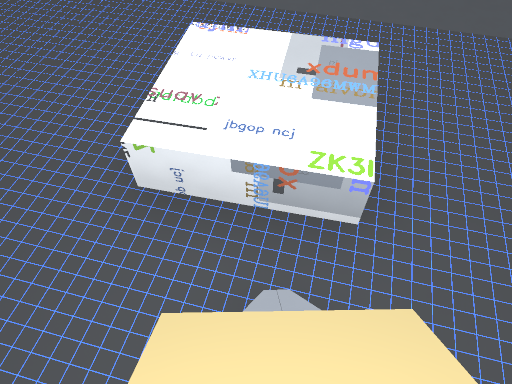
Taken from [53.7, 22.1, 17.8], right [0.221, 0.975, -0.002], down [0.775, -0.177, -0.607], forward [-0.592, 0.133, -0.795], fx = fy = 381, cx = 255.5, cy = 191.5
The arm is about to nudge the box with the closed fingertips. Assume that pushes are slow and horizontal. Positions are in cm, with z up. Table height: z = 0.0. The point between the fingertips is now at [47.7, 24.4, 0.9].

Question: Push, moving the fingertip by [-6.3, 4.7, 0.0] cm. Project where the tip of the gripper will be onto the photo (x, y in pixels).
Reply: [328, 182]

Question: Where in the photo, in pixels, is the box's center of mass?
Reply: [264, 110]

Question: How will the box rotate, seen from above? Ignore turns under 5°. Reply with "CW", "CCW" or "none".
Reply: CCW

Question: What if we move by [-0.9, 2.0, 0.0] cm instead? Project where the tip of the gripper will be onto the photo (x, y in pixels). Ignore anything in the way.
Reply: [311, 280]
